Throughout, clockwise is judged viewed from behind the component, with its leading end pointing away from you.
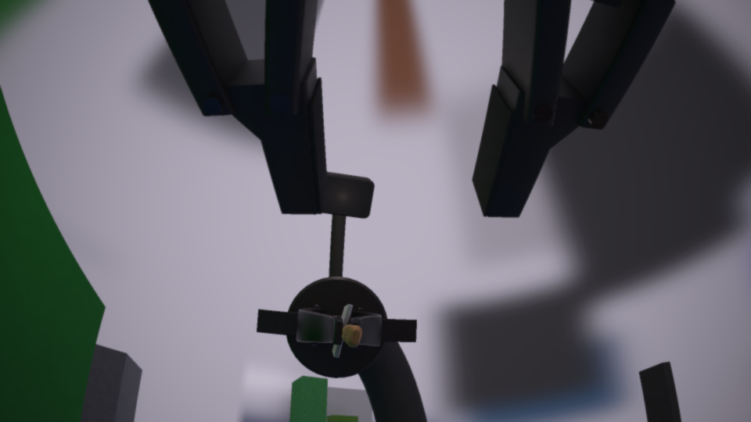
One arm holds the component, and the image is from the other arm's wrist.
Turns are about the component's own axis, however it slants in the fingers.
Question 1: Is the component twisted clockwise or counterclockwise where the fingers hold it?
Counterclockwise

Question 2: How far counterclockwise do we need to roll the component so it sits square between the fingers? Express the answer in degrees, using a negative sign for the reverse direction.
-12
